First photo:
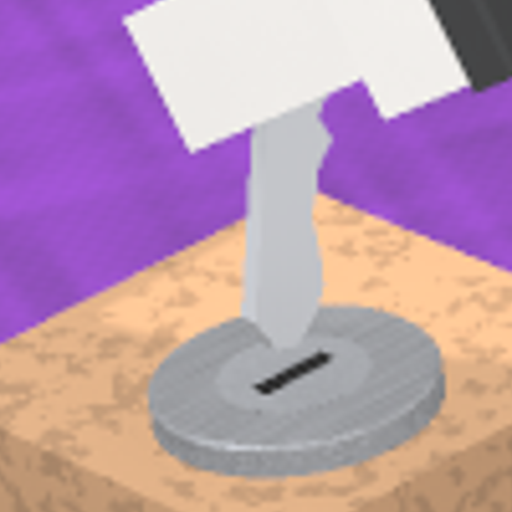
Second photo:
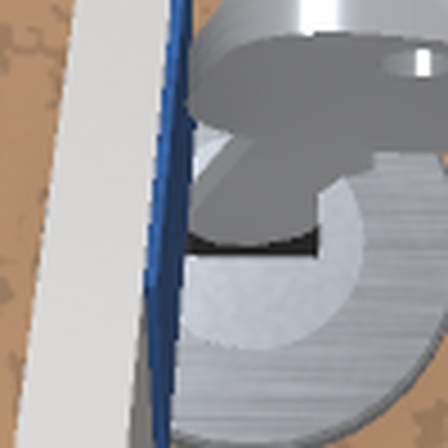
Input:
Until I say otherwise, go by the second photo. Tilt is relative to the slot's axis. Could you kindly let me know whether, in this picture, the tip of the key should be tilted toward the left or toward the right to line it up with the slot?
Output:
The tip should be tilted toward the right.

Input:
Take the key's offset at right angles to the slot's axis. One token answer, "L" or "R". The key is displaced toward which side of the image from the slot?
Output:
L

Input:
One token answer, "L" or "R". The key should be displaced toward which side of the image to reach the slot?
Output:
R

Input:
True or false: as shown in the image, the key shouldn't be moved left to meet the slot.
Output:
True
